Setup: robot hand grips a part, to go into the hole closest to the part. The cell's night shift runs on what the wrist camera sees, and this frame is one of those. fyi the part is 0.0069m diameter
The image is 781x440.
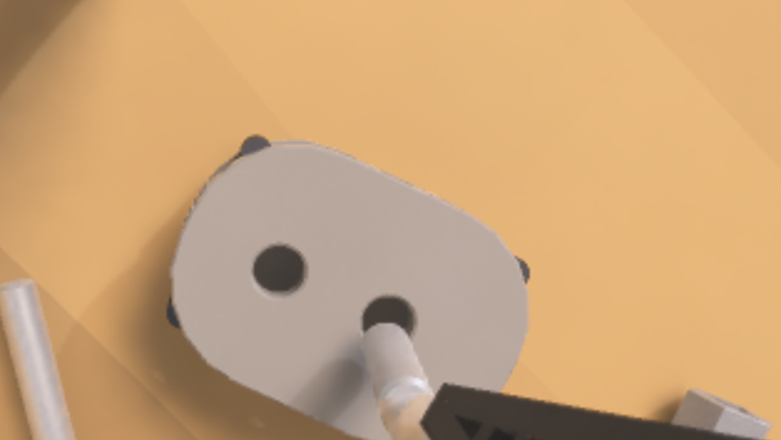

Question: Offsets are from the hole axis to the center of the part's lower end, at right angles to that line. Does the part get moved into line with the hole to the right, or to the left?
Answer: right
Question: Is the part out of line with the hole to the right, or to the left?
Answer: left
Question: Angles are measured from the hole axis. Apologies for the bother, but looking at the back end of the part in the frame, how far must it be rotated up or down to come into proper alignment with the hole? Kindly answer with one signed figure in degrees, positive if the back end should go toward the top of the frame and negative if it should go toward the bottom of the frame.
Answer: +3°
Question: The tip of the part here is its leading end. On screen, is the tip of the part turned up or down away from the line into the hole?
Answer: up
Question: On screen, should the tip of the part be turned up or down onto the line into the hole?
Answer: down
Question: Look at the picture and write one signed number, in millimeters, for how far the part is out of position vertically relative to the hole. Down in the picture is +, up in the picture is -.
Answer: +2.3 mm
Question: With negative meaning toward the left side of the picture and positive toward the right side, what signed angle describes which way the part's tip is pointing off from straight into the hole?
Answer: +2°
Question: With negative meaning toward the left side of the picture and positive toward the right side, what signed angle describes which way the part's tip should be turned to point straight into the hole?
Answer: -2°
